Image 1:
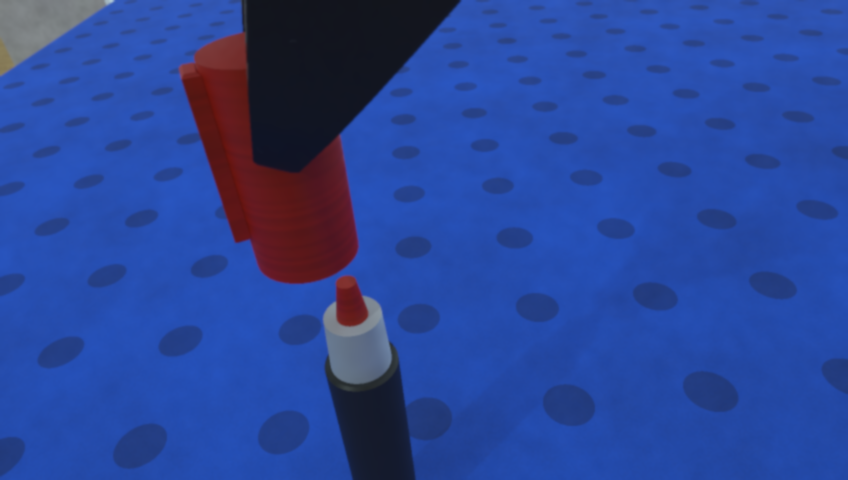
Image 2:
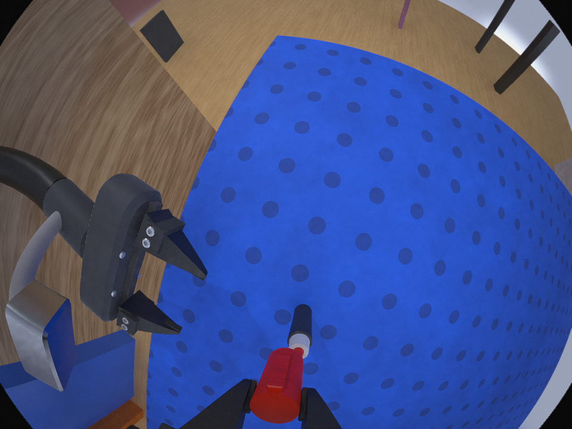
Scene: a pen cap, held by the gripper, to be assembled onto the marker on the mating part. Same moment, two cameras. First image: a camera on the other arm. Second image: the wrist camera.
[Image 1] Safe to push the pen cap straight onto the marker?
No. Move the pen cap 0.0055 m right and 0.0059 m to the far side. Then slide it straight on.
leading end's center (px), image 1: (308, 252)
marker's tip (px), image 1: (345, 281)
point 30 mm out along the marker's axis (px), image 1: (318, 144)
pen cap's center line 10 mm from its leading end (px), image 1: (297, 203)
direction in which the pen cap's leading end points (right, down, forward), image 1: [0.07, 0.80, 0.59]
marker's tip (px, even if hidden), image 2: (297, 359)
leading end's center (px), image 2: (285, 361)
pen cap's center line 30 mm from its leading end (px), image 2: (276, 399)
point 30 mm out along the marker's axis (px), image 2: (292, 391)
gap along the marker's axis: 0.0132 m
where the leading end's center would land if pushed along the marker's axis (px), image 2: (288, 349)
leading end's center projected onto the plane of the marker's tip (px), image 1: (321, 307)
